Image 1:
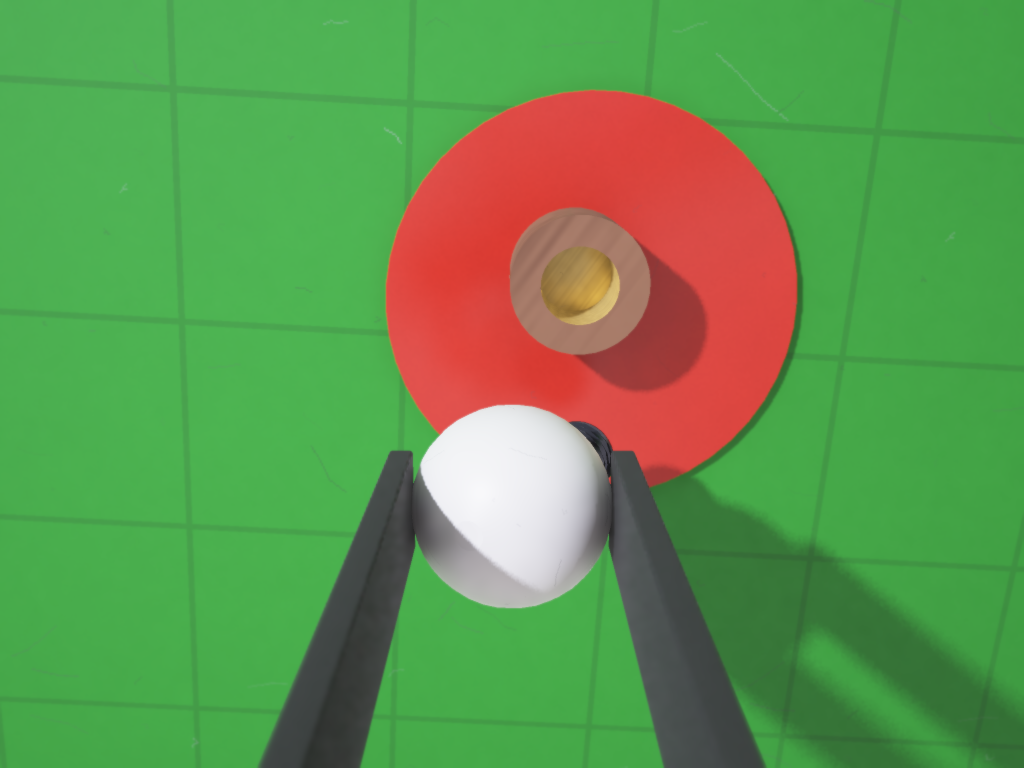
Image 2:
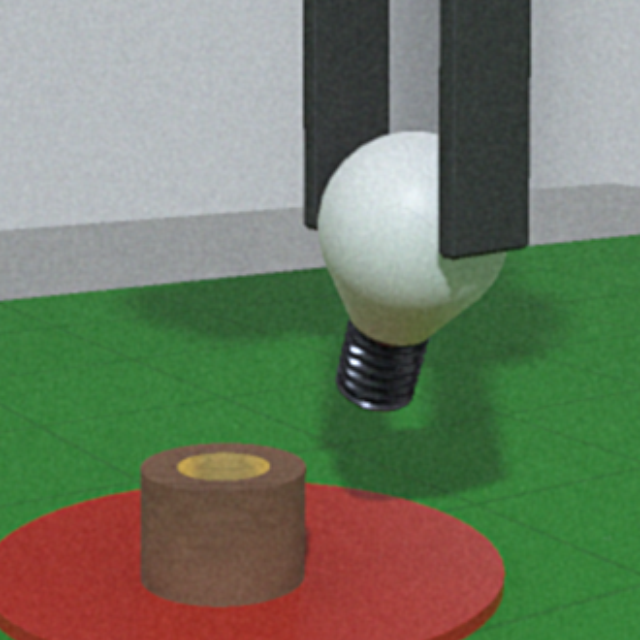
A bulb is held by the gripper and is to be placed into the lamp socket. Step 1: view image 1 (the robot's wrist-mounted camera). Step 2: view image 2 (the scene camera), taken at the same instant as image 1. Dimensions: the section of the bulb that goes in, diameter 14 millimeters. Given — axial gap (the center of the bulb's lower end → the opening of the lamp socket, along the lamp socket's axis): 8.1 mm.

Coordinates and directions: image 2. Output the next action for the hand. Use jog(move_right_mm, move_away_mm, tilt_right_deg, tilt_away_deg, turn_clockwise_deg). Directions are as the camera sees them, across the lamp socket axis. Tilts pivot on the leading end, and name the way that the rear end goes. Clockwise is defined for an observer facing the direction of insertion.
jog(-24.2, -18.0, -10, 22, 0)
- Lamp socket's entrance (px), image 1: (580, 286)
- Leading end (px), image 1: (579, 456)
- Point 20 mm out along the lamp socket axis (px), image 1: (589, 305)
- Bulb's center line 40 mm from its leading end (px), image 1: (489, 520)
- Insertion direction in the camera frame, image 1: [0.00, -0.26, 0.96]
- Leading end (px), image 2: (374, 388)
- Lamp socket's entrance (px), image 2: (223, 466)
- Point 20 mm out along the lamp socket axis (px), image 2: (224, 340)
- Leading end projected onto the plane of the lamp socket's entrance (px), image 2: (373, 435)
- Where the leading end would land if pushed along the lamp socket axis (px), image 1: (576, 442)
